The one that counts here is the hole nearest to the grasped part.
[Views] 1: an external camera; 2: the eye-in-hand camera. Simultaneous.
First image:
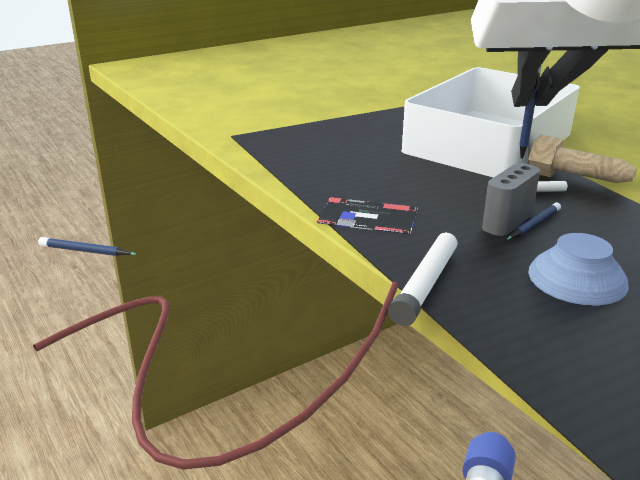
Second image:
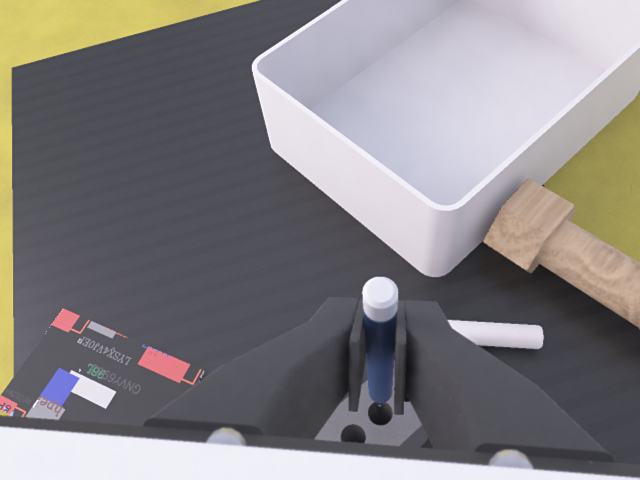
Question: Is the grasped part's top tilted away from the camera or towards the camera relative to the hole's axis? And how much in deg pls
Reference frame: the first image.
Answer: 0°
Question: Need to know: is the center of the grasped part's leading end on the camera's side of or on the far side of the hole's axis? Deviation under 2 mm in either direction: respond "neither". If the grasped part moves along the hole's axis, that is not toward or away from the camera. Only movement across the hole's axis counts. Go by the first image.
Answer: neither
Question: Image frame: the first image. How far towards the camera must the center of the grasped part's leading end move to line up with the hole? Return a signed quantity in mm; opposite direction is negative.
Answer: 0.1
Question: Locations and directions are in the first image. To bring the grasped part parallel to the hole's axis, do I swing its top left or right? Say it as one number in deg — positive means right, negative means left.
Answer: 0
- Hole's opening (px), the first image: [519, 172]
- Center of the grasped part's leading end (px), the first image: [520, 162]
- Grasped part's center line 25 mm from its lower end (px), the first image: [525, 135]
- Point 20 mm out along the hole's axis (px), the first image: [522, 151]
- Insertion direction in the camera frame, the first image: [0.00, 0.86, 0.50]
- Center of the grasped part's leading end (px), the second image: [380, 405]
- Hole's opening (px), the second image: [380, 413]
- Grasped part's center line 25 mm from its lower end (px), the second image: [380, 383]
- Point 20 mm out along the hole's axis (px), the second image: [380, 396]
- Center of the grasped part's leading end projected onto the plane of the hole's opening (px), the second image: [380, 412]
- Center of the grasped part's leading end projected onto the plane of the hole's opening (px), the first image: [519, 172]
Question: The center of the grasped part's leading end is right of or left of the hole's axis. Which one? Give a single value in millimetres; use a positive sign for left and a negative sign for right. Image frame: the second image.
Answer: -0.1
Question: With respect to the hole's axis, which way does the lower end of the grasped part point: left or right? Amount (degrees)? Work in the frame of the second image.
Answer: 0°
